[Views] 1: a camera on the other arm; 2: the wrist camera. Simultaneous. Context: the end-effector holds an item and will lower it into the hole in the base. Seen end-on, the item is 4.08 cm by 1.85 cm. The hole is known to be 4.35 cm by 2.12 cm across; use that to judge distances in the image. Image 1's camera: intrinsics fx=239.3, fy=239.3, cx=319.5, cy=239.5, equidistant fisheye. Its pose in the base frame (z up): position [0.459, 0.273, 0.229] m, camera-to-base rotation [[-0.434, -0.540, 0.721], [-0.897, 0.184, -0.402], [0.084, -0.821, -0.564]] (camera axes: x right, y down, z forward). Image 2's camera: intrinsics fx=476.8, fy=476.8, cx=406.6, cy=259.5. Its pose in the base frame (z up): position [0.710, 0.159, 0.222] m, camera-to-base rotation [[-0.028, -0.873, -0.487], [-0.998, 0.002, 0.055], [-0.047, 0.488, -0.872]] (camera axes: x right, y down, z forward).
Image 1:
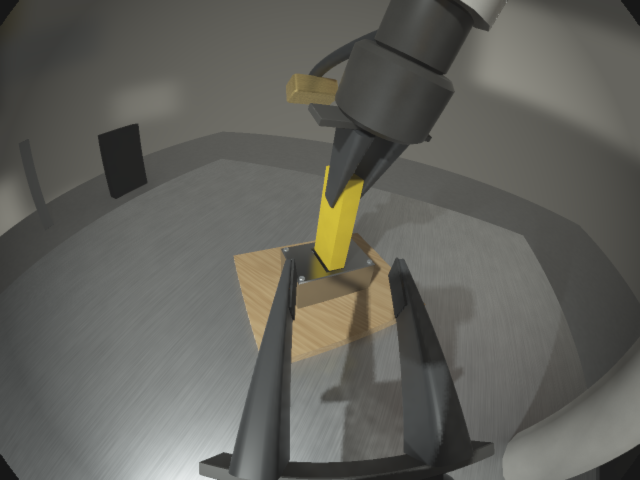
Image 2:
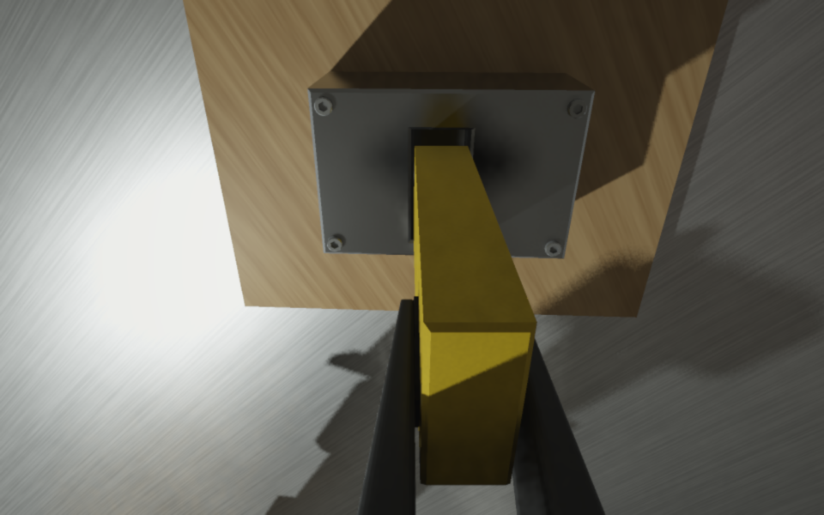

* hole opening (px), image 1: [327, 258]
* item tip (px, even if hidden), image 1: [328, 258]
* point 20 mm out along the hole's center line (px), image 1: [328, 244]
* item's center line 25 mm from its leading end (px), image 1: [331, 241]
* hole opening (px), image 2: [439, 189]
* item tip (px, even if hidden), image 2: [439, 199]
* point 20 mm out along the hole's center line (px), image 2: [440, 210]
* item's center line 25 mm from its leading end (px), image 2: [443, 228]
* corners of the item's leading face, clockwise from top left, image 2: [418, 148], [463, 148], [457, 245], [416, 245]
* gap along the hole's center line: 1 mm
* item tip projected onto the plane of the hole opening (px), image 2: [439, 197]
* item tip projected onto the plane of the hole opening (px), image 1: [328, 259]

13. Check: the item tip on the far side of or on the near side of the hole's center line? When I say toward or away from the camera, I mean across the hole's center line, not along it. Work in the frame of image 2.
far side

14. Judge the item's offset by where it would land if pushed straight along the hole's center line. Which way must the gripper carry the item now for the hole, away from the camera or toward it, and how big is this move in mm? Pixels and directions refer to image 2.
Toward the camera, 3 mm.

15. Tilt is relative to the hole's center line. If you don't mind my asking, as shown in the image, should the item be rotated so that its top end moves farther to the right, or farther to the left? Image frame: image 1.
Its top end should move 2° farther to the left.

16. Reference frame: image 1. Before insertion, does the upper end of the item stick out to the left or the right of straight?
right
